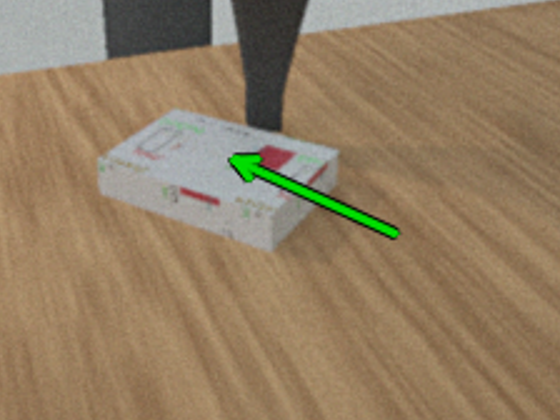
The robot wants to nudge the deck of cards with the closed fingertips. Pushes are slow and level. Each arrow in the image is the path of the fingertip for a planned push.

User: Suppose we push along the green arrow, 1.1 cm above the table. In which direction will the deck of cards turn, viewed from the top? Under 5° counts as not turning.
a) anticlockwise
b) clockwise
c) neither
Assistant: a
